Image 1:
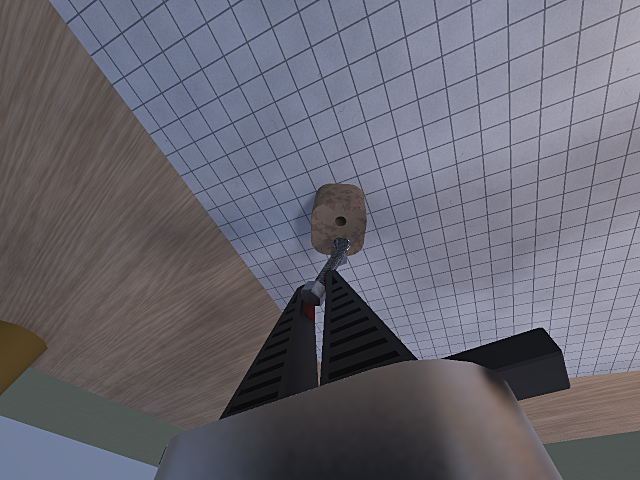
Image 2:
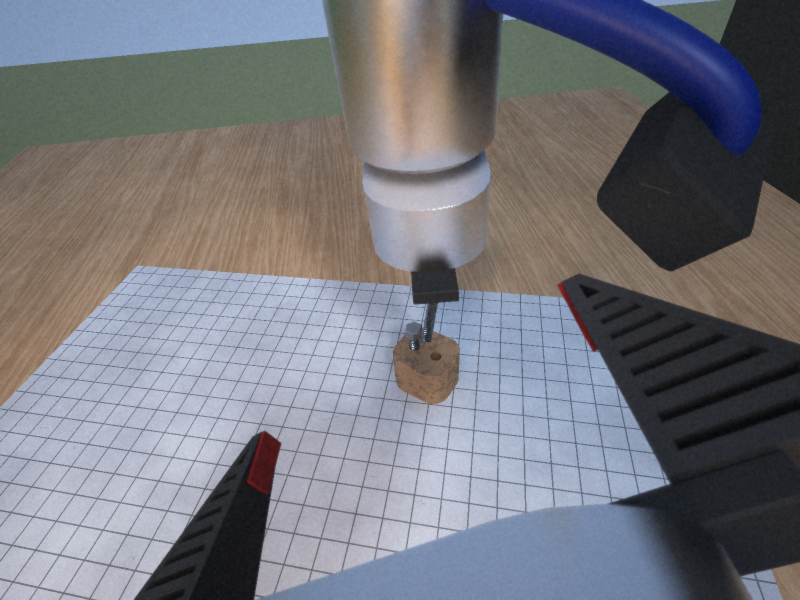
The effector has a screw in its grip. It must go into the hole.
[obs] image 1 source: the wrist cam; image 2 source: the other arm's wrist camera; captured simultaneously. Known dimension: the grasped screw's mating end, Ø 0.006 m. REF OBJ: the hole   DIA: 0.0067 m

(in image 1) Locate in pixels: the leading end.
(345, 242)

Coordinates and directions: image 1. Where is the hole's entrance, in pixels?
(340, 221)

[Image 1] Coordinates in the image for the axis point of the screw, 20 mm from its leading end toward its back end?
(331, 265)

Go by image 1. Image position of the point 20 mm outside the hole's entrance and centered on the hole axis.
(340, 241)

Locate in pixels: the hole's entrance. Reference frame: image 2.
(435, 356)

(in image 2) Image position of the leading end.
(426, 340)

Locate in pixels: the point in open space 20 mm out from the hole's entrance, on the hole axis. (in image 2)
(435, 333)

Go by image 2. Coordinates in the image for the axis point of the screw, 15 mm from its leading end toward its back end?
(430, 317)

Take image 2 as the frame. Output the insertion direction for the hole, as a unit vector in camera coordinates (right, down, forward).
[0.06, 0.73, 0.68]

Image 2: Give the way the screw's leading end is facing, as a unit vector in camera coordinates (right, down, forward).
[-0.12, 0.90, 0.42]

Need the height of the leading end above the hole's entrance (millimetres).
14.9

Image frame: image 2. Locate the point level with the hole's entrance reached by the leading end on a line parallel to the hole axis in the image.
(426, 357)

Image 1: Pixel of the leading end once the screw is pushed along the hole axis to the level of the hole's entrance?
(345, 227)

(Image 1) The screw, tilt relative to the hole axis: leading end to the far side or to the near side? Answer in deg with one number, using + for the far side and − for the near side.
0

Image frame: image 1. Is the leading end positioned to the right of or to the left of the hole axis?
Right

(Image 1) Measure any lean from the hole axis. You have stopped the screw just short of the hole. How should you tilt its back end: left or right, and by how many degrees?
Right, 20°

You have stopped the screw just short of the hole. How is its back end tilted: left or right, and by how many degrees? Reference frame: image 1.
Left, 20°

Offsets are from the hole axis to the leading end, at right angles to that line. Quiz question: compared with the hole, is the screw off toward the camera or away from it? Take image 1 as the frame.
Away from it

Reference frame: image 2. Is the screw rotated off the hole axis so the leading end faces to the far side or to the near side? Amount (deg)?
18° to the near side

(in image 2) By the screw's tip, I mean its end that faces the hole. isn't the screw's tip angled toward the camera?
yes
